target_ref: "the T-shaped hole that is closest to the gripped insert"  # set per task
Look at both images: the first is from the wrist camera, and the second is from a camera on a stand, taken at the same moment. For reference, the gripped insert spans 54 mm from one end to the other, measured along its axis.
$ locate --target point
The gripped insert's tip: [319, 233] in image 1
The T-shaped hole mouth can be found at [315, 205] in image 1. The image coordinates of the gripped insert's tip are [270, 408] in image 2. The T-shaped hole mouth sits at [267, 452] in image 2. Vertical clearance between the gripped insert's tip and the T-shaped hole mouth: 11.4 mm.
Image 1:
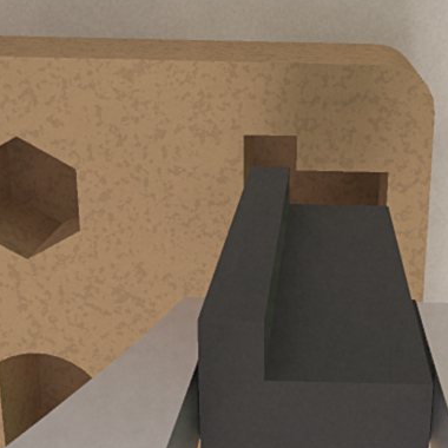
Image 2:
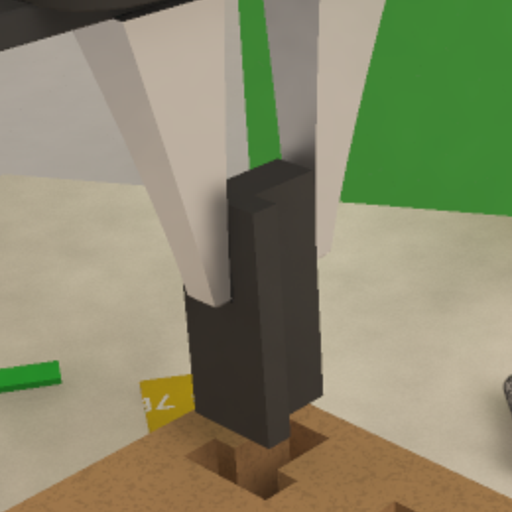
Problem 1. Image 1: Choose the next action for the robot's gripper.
It's lined up and straight, so guide it straight in.
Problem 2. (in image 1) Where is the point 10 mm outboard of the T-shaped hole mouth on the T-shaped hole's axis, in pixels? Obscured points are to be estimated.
[314, 224]
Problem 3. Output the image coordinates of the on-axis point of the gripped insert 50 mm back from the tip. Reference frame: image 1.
[315, 404]
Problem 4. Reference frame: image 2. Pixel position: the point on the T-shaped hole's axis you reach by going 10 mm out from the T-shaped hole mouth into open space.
[264, 414]
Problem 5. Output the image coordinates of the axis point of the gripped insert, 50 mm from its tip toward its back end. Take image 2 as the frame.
[256, 199]
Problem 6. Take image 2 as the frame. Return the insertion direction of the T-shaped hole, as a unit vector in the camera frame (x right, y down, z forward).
[0.01, 0.88, 0.48]
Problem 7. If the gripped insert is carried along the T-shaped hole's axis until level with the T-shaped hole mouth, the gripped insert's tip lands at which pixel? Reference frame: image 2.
[272, 452]
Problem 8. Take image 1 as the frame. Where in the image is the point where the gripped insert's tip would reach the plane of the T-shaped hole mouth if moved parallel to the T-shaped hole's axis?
[319, 210]
